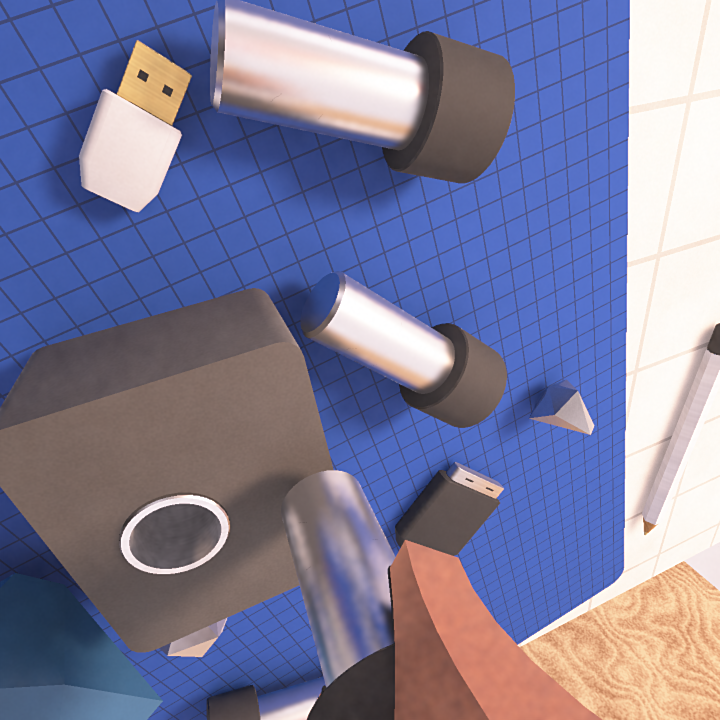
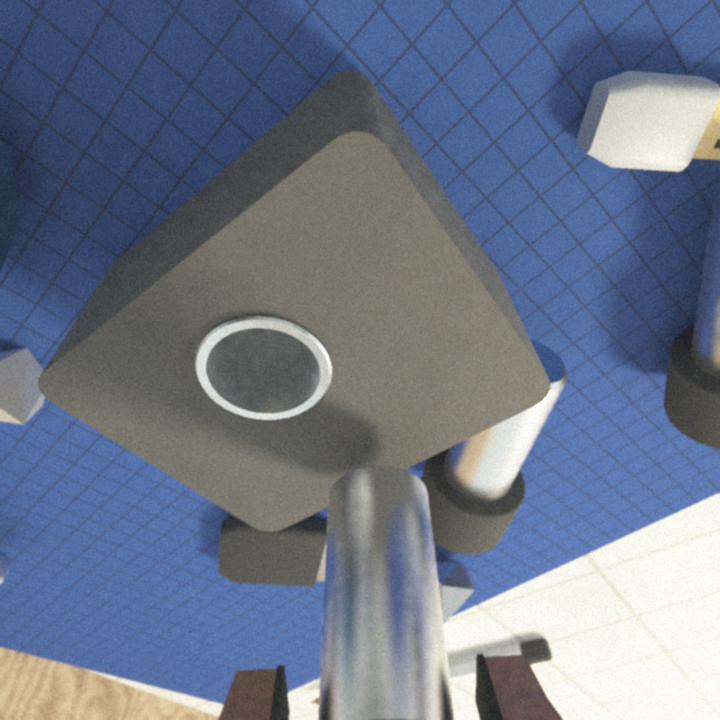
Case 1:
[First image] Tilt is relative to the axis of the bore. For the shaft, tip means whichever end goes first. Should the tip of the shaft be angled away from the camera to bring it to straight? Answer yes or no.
yes
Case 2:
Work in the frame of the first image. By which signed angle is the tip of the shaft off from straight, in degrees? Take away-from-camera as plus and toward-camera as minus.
-2°
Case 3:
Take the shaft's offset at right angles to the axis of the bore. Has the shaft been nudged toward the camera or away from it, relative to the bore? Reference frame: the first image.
Toward it
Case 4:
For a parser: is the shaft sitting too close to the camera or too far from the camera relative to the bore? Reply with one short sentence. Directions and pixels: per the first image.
It is too close to the camera.
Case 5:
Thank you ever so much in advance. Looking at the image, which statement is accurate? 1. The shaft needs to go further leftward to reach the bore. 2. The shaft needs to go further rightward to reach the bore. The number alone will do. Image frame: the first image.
1
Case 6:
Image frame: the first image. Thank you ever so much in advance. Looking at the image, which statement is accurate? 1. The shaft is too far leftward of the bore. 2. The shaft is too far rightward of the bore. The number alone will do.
2
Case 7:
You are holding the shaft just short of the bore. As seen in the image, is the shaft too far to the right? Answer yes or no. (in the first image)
Yes
